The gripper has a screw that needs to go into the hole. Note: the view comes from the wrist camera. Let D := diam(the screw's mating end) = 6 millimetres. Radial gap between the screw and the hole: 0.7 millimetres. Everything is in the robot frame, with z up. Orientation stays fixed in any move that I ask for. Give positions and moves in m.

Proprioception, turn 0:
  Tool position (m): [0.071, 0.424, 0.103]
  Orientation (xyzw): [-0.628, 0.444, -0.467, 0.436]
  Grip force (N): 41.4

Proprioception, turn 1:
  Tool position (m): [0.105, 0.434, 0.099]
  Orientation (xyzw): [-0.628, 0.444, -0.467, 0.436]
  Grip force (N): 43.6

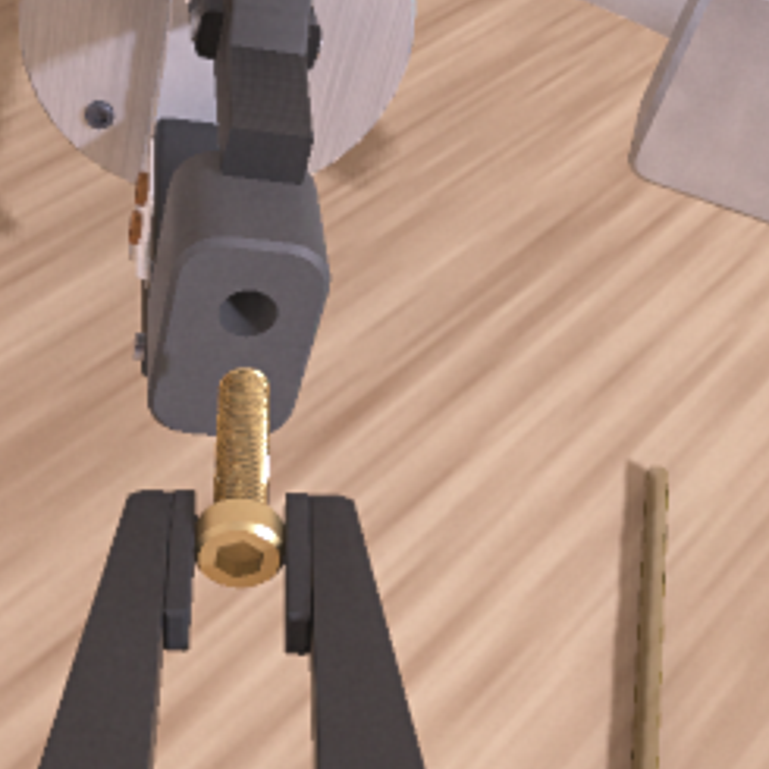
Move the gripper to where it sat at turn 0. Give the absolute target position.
[0.071, 0.424, 0.103]

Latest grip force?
43.6 N

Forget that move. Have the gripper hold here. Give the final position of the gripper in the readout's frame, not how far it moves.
[0.105, 0.434, 0.099]
